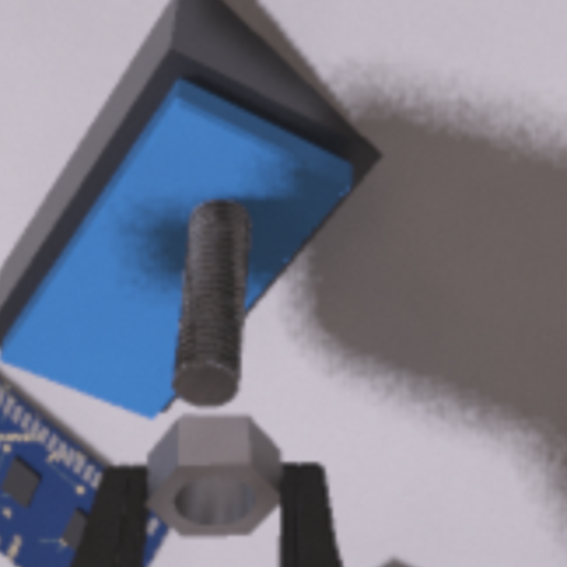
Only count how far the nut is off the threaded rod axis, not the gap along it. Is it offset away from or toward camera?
Away
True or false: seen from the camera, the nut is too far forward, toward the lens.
False
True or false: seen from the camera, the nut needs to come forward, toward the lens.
True
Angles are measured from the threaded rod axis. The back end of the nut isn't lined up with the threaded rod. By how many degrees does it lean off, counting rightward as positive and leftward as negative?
+4°
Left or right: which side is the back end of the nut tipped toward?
Right
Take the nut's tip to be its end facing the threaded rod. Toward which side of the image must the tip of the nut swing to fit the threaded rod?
Right
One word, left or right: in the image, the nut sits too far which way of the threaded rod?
right
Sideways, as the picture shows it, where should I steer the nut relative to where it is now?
Further left
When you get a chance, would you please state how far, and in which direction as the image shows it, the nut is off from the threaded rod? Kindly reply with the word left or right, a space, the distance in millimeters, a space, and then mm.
right 1.6 mm
